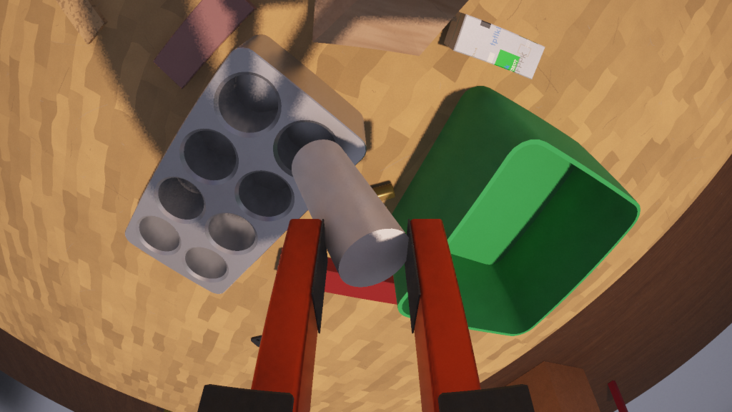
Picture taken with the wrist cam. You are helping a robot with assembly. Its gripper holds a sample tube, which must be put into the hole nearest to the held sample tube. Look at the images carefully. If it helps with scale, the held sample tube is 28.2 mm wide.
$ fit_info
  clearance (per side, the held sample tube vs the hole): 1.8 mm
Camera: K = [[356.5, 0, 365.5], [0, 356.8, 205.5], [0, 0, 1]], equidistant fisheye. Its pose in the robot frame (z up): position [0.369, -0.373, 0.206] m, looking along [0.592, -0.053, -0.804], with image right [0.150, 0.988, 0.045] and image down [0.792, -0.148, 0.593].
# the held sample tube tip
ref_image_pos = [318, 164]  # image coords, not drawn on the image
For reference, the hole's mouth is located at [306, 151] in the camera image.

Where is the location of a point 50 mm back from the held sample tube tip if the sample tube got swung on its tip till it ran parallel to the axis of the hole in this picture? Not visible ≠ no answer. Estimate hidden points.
[310, 228]
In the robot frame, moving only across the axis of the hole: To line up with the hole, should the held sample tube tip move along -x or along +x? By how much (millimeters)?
-x, 3 mm
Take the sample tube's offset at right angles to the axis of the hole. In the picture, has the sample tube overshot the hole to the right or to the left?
It has overshot to the right.
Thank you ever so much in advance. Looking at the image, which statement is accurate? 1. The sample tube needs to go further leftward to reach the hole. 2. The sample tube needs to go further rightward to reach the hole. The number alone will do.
1
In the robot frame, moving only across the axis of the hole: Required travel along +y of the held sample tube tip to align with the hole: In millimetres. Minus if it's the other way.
-7
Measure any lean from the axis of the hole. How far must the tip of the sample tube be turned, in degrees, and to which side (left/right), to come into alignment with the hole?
20.3 degrees, right
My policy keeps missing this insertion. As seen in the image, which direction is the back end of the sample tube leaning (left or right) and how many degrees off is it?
Right, 20.3 degrees
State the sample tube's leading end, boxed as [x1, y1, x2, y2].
[293, 141, 342, 185]
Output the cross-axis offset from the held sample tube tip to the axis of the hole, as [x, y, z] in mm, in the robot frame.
[-2.7, -6.8, 0.0]
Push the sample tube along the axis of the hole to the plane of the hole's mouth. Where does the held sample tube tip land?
[320, 153]
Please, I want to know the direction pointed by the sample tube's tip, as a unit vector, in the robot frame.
[-0.09, -0.34, -0.94]
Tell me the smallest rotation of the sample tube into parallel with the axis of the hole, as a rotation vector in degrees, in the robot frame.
[20, -5, 0]
